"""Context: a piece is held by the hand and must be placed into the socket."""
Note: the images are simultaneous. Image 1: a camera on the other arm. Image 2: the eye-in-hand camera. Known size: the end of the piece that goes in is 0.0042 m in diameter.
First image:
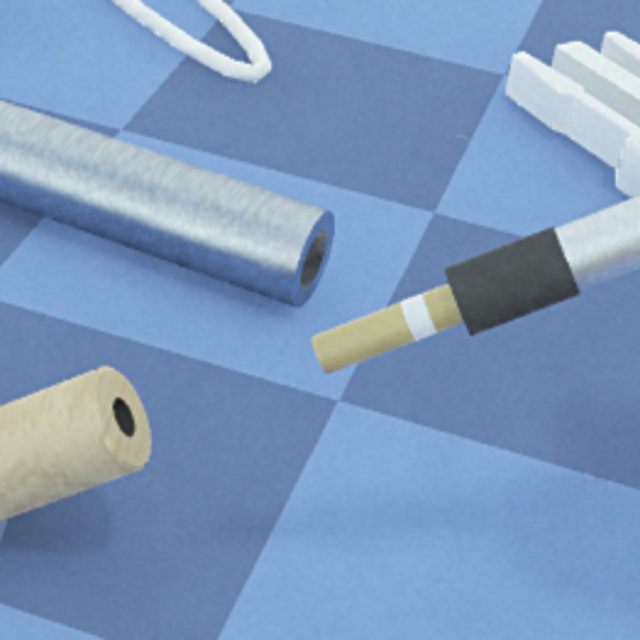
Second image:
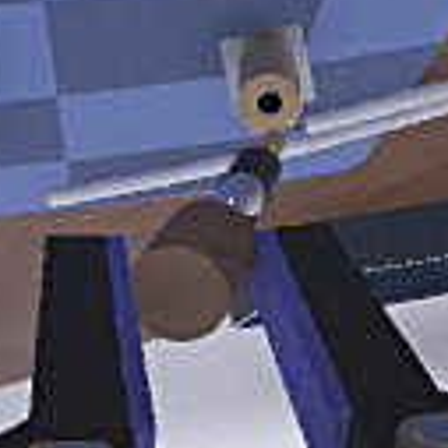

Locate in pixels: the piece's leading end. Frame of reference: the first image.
x=319, y=355
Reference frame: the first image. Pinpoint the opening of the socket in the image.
x=124, y=417
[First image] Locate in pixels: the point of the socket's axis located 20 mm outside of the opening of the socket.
x=288, y=355
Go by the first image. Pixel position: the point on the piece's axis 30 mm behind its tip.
x=599, y=247
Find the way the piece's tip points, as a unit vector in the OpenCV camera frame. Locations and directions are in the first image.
[-0.91, 0.37, 0.18]
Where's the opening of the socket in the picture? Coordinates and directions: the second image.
x=269, y=103
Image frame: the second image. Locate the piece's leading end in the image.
x=274, y=140
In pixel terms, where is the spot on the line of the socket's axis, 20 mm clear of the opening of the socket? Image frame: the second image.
x=271, y=141
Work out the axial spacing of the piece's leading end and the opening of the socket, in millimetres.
23.1 mm
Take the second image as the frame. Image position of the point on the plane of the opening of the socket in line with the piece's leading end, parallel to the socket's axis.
x=271, y=97
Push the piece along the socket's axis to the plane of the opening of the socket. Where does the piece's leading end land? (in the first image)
x=127, y=427
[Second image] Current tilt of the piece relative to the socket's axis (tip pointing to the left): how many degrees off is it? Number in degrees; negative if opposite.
-11
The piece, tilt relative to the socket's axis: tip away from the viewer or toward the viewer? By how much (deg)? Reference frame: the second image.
away, 4 deg
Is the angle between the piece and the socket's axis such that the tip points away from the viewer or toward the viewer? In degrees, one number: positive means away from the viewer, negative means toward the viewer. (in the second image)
4
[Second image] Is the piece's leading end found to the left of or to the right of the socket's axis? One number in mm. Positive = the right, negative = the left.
0.5
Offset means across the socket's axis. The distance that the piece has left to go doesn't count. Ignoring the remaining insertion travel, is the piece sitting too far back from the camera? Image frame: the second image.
No.
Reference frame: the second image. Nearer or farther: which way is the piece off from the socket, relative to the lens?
Nearer
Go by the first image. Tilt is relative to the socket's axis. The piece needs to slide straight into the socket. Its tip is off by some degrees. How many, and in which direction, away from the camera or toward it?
12 degrees, toward the camera.
